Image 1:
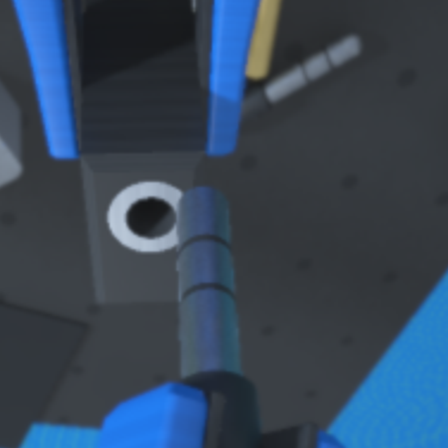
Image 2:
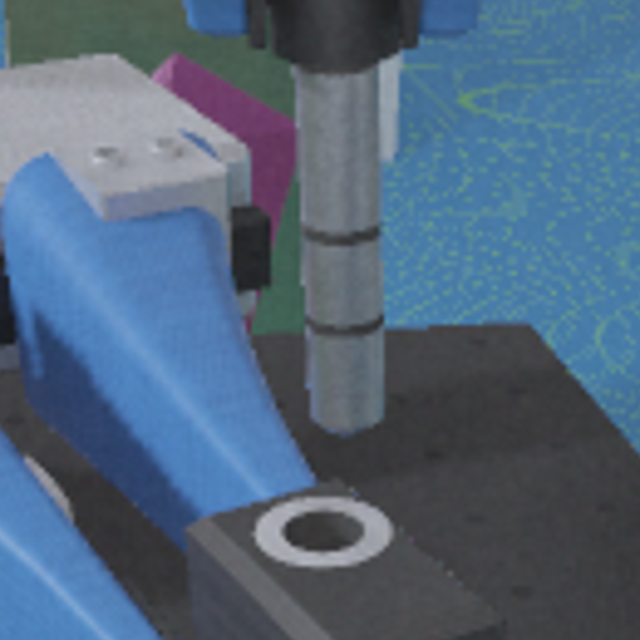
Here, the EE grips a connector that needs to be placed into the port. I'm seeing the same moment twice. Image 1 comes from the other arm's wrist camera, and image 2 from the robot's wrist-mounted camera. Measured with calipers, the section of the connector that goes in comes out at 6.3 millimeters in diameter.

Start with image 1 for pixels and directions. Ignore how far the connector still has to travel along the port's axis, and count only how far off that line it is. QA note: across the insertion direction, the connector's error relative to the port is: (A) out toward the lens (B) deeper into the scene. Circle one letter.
A

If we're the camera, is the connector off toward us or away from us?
toward us

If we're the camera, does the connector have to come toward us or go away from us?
away from us

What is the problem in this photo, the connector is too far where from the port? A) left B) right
B
